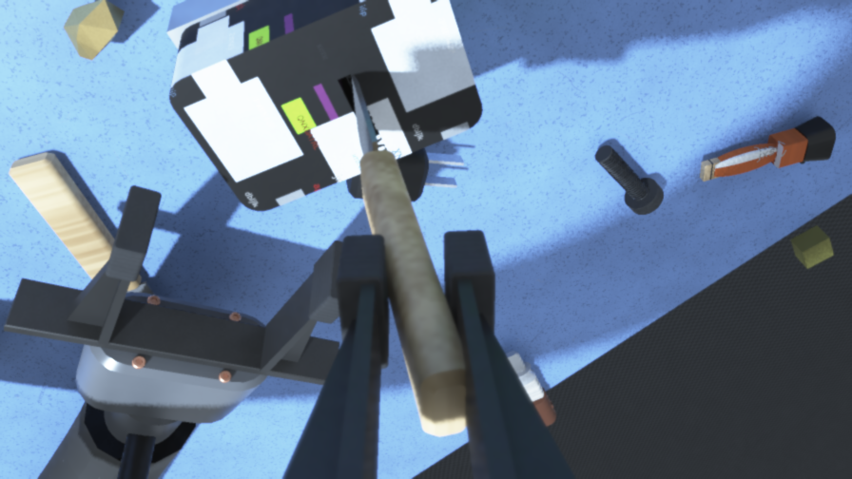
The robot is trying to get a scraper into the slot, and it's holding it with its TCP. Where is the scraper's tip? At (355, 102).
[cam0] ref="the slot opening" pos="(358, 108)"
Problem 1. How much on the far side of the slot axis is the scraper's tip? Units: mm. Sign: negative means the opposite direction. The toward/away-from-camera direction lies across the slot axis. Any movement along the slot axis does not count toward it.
-2.7
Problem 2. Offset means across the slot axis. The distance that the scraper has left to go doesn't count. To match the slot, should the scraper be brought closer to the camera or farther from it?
Farther
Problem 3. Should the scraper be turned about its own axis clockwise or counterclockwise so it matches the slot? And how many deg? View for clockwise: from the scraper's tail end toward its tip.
18° counterclockwise
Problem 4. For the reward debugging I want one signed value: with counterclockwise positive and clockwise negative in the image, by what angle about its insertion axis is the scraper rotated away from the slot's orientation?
-18°
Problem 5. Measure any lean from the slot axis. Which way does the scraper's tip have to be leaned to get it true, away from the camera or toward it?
Toward
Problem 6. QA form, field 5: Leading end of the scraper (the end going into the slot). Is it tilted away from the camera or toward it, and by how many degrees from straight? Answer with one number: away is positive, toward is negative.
2°
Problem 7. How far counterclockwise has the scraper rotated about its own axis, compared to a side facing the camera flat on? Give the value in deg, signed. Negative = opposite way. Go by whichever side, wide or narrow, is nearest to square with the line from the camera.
-10
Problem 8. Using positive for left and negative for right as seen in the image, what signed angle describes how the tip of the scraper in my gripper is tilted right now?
2°
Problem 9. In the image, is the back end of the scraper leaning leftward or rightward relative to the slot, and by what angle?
Rightward, 2°
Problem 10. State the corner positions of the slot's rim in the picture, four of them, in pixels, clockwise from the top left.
(337, 79), (350, 74), (379, 134), (366, 139)
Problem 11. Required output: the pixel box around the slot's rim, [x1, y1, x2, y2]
[337, 74, 379, 139]
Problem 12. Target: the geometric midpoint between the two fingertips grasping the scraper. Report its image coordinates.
(415, 275)
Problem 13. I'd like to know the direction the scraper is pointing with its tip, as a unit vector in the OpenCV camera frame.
[-0.22, -0.62, 0.75]
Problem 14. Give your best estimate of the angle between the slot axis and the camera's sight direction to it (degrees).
30
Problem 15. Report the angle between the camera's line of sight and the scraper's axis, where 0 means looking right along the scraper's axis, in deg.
28
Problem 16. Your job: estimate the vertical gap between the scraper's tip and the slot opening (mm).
0.5
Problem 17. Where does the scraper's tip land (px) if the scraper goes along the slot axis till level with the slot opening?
(355, 101)
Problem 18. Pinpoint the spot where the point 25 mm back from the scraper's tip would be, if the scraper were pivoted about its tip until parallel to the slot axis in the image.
(365, 143)
